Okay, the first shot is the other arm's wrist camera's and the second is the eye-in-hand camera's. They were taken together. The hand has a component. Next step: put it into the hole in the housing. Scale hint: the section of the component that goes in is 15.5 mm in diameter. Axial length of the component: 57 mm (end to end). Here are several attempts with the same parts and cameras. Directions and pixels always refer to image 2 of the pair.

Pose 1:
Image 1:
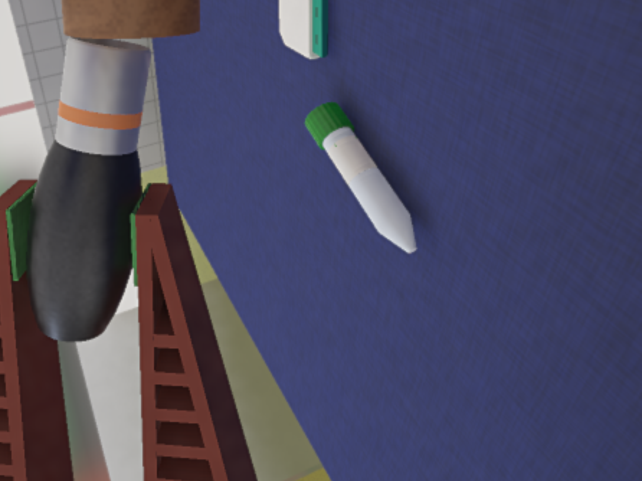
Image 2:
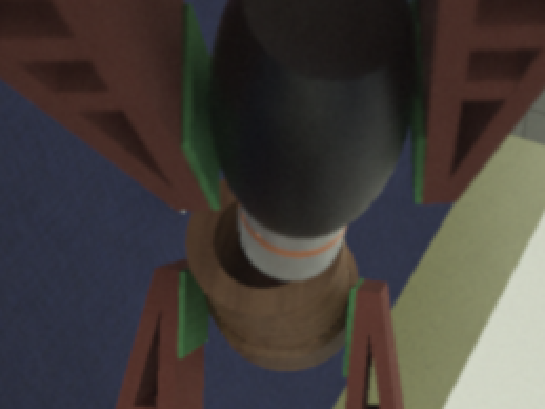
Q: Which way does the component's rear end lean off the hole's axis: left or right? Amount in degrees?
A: Right, 8.6 degrees
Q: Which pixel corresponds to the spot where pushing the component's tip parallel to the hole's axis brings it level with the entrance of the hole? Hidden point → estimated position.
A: x=292, y=238

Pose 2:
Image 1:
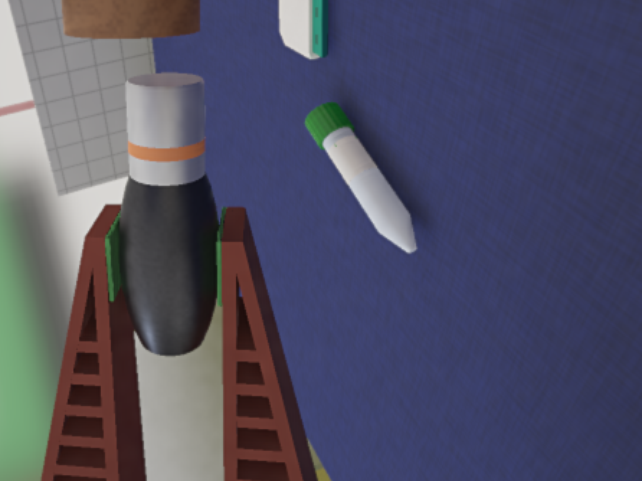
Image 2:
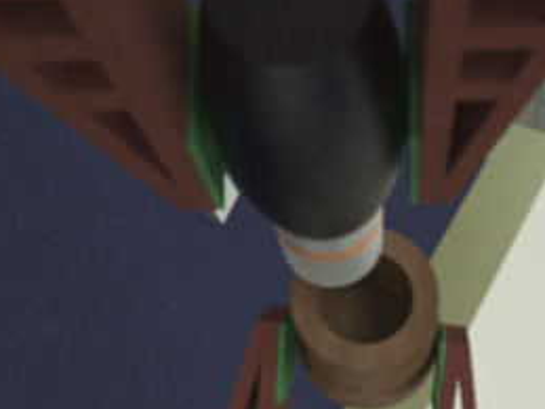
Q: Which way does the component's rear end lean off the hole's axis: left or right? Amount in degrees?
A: 0.0 degrees
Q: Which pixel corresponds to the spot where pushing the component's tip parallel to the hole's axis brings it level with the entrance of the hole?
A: x=336, y=262

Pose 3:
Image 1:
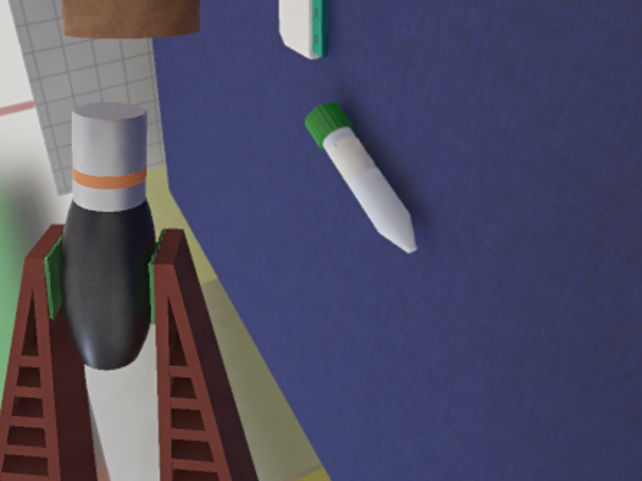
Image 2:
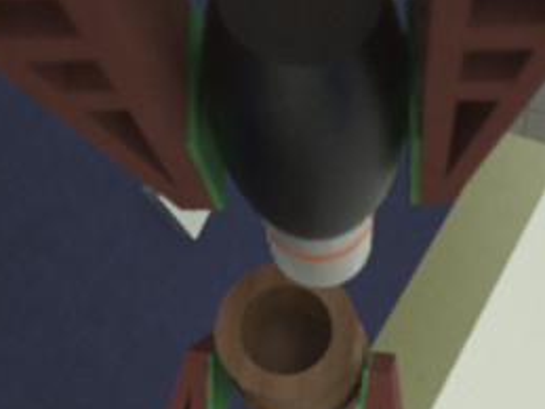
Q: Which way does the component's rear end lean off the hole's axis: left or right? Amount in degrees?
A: Right, 3.1 degrees
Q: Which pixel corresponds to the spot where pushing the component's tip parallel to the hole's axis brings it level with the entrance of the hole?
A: x=329, y=277

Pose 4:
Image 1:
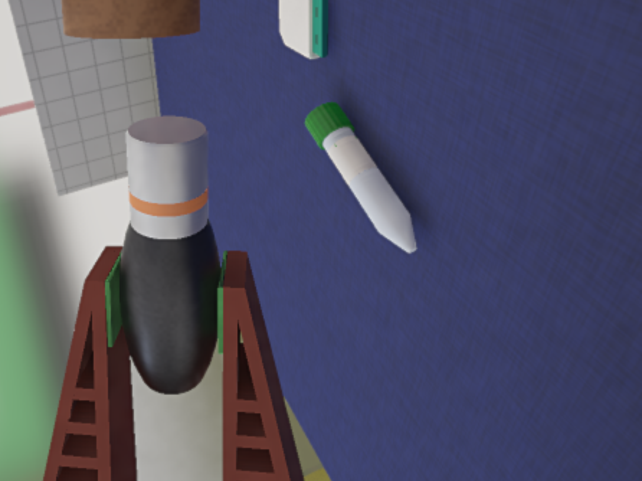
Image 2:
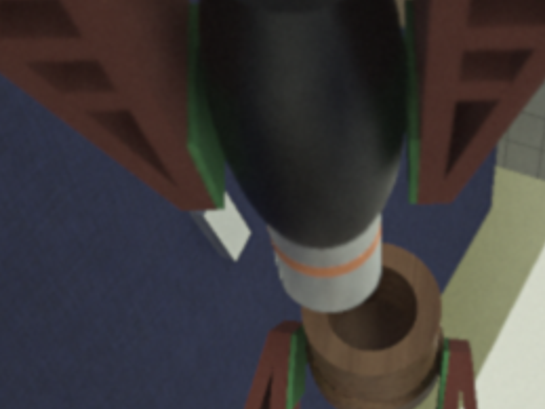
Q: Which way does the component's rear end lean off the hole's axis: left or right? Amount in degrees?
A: Right, 1.6 degrees
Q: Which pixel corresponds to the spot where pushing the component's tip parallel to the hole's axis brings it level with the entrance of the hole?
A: x=338, y=310
